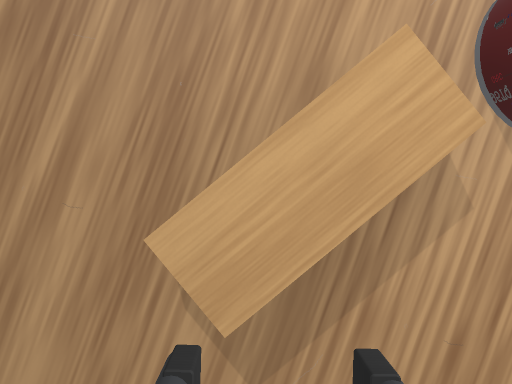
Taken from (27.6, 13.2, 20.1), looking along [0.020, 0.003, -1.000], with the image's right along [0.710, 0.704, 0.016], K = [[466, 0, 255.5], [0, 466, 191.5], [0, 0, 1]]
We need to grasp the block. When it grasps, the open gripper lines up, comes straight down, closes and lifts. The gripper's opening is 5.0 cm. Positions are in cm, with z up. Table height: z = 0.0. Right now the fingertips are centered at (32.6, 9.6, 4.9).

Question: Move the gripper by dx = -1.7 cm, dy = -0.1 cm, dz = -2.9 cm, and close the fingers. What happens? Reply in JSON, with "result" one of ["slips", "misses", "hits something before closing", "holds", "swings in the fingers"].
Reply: {"result": "slips"}

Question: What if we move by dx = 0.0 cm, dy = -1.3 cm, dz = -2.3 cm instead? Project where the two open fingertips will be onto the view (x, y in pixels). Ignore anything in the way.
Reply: (183, 368) and (315, 371)

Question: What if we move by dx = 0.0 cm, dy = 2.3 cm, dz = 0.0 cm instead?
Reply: (250, 317) and (402, 320)

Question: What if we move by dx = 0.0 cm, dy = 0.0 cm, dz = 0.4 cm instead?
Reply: (199, 372) and (355, 375)

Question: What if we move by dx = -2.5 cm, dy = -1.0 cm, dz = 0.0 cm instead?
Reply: (125, 335) and (277, 338)
